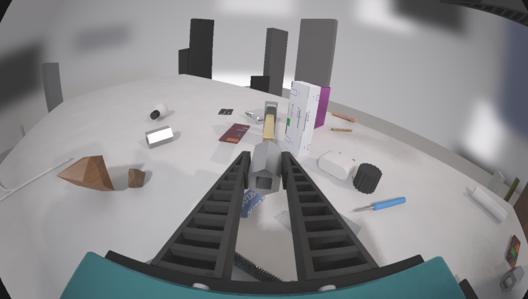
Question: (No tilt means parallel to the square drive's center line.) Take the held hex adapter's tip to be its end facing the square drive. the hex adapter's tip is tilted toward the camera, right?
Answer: yes
